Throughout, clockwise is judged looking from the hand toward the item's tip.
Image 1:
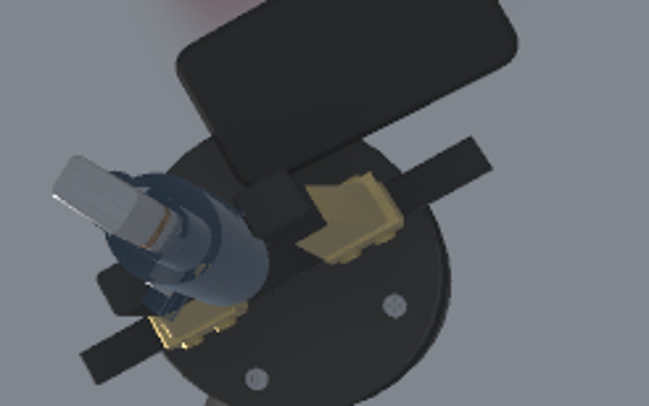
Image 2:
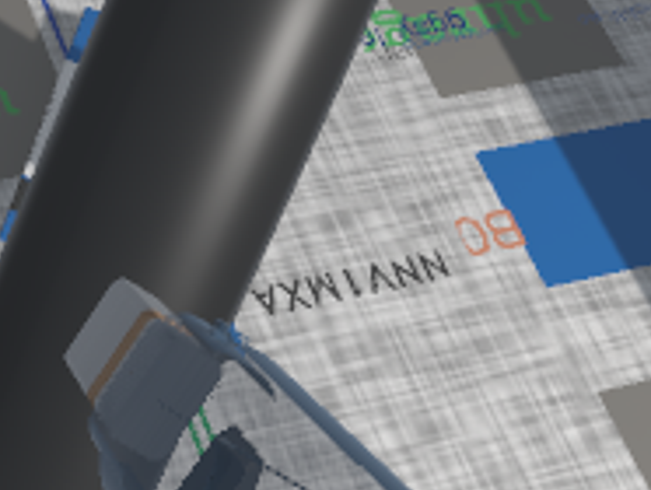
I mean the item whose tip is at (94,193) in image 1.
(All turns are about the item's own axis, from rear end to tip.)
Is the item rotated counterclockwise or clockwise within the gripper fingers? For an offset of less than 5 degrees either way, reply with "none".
clockwise

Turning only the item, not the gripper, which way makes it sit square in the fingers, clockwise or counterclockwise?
counterclockwise
